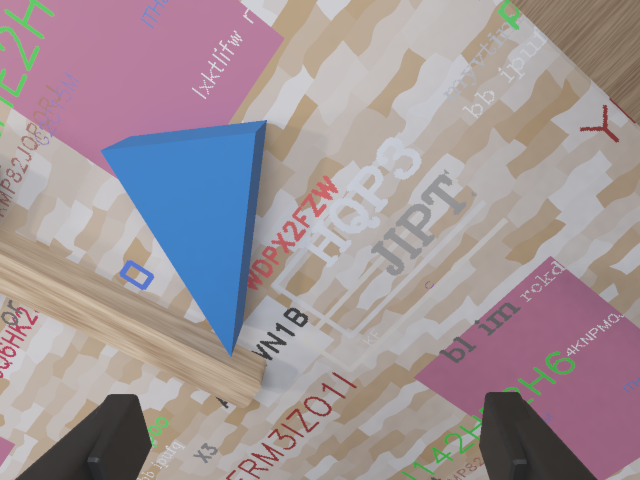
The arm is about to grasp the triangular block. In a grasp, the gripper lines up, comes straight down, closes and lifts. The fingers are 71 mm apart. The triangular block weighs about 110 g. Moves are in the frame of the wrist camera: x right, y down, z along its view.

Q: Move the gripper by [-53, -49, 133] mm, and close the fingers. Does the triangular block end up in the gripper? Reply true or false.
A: true

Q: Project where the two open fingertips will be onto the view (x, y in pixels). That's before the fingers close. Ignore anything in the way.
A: [142, 220] and [280, 215]
